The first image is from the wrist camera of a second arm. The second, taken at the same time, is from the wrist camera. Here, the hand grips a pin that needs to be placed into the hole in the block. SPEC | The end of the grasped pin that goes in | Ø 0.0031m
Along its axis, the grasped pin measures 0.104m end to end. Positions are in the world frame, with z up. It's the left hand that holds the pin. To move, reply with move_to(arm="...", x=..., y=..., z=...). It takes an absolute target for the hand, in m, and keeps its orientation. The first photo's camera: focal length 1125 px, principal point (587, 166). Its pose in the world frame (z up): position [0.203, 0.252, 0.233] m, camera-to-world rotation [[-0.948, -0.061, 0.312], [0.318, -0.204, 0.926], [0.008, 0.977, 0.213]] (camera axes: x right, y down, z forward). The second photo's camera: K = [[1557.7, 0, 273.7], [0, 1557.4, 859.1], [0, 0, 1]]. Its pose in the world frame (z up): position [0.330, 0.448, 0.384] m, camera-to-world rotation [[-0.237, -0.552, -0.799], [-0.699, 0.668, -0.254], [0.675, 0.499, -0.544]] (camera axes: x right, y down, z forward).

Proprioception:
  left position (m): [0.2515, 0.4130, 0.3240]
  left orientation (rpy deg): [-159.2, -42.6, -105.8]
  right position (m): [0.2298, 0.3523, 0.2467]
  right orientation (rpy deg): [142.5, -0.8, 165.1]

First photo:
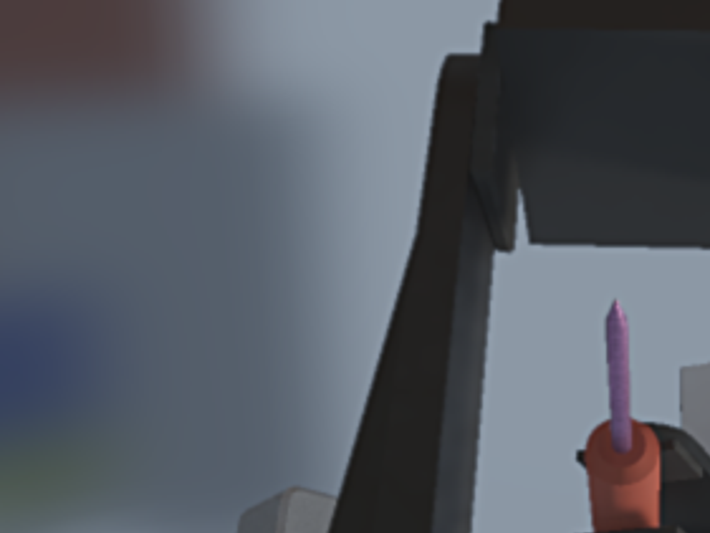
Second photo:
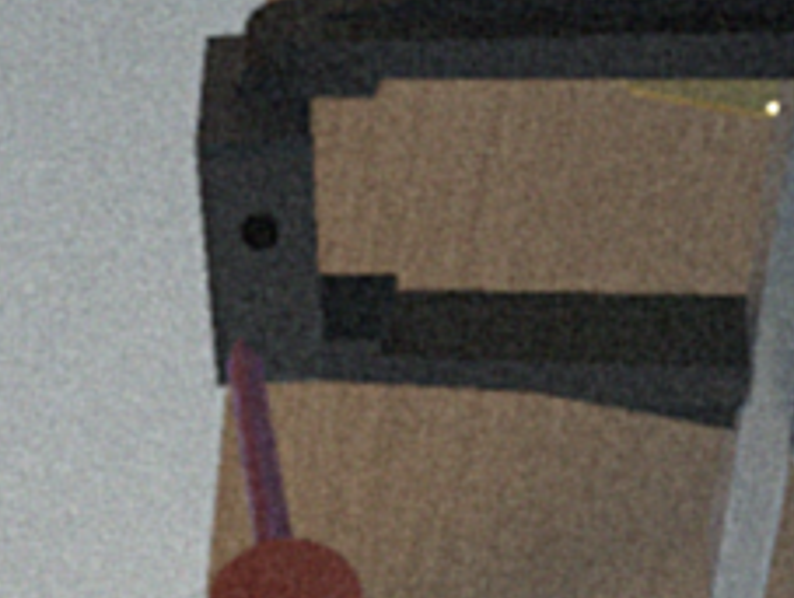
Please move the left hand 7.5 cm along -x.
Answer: move_to(arm="left", x=0.1765, y=0.4130, z=0.3240)
